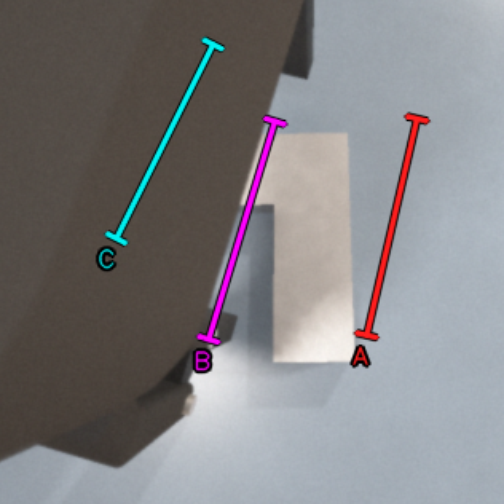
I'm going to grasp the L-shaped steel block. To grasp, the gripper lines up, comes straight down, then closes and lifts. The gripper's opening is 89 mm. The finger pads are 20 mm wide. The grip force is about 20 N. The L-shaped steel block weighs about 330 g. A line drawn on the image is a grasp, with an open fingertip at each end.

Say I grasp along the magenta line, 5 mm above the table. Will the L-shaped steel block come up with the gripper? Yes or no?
Yes
